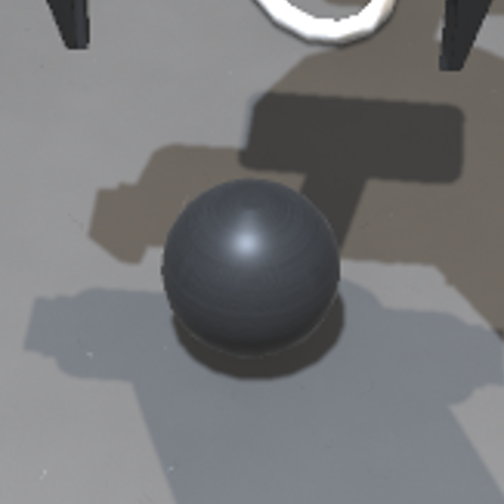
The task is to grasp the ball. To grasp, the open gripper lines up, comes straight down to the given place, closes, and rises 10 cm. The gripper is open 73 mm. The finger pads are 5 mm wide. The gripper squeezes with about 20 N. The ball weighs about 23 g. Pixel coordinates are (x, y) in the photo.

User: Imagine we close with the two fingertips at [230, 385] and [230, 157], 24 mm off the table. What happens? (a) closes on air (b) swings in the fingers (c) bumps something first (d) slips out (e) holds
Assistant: e
